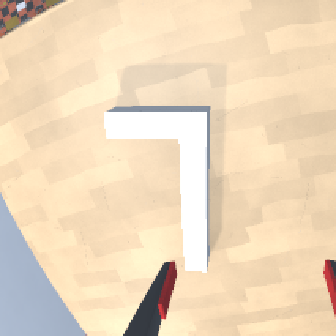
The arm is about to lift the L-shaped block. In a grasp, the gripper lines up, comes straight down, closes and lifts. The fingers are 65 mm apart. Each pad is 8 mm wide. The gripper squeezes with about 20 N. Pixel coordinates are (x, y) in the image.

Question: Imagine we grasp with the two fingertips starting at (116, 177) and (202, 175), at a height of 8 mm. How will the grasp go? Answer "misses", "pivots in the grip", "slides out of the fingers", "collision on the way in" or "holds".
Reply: collision on the way in
